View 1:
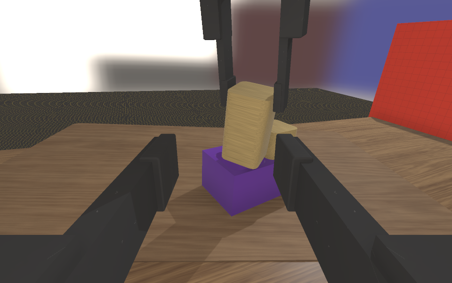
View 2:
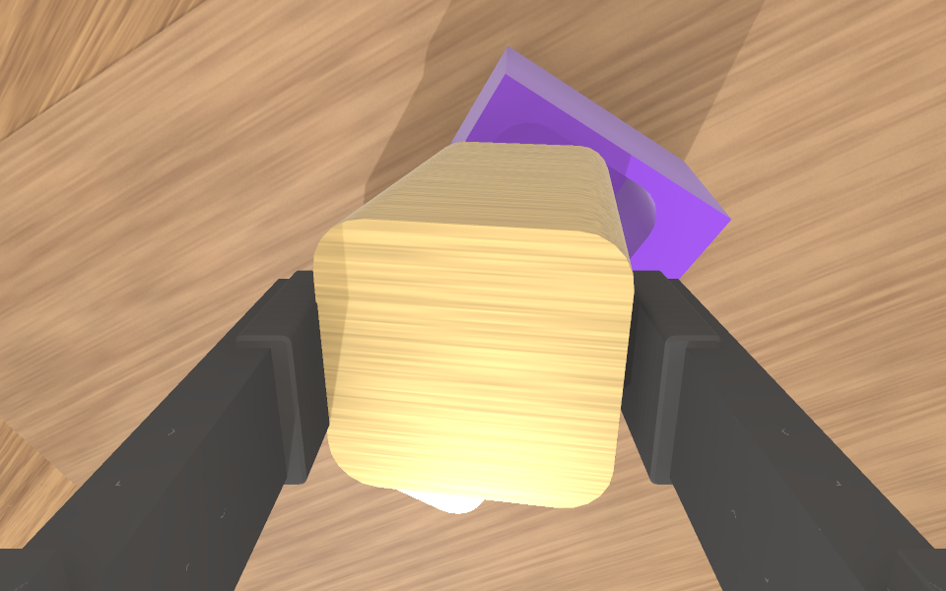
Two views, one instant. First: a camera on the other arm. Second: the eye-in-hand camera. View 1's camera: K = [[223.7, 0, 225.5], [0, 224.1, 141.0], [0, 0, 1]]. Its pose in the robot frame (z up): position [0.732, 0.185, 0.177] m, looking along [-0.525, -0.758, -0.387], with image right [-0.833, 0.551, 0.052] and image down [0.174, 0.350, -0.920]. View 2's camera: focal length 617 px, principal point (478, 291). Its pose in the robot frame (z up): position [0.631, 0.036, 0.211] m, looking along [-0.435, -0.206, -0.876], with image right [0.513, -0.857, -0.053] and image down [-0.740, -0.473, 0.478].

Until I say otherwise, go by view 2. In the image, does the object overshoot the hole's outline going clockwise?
No.
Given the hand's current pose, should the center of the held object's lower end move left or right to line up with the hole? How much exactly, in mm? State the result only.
Right, 6.7 mm
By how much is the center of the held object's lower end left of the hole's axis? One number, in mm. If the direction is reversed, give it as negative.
6.7
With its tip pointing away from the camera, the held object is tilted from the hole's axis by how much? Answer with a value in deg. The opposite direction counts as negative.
8
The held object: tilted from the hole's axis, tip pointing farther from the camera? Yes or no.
Yes
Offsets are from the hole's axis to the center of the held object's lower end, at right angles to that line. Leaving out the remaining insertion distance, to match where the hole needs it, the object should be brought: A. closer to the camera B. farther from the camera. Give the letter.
B
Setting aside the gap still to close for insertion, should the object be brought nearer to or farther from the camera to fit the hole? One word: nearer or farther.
farther
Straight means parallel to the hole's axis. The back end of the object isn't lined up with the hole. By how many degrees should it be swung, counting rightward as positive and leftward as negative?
+5°
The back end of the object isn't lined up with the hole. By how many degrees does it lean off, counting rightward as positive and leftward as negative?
-5°
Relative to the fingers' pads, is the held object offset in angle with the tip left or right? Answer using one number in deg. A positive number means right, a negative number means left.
9
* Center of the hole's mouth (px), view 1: (239, 157)
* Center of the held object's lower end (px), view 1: (244, 154)
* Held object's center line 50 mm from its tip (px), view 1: (250, 115)
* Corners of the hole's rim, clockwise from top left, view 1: (211, 154), (243, 146), (268, 161), (235, 172)
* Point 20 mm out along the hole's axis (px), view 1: (241, 142)
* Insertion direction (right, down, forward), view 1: [-0.05, 0.92, 0.39]
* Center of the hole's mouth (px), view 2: (542, 233)
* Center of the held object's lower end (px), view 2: (517, 229)
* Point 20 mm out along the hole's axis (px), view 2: (546, 265)
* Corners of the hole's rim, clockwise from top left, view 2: (515, 106), (672, 206), (565, 338), (421, 258)
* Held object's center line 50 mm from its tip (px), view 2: (492, 301)
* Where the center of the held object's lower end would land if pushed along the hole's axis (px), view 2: (517, 217)
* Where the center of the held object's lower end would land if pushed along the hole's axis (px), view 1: (243, 160)
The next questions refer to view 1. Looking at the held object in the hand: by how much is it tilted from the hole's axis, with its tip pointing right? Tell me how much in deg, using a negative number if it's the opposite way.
-3
